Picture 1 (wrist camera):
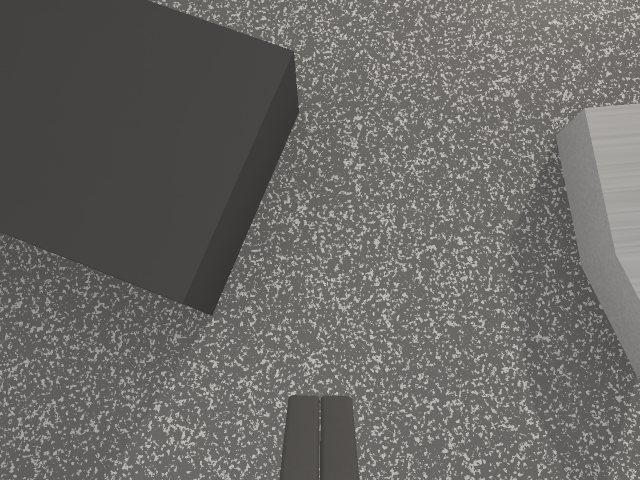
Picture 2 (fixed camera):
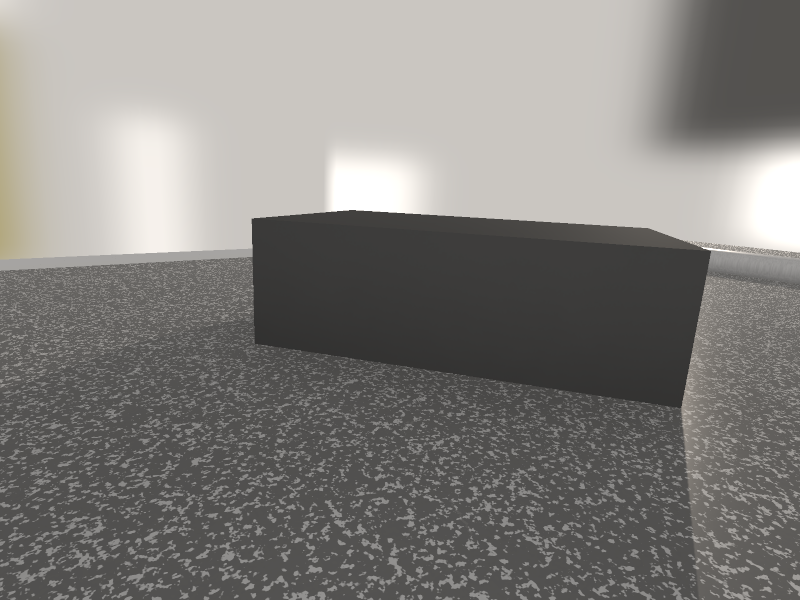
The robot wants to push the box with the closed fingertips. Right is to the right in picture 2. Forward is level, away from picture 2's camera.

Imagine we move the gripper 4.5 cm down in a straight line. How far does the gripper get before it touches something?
All the way
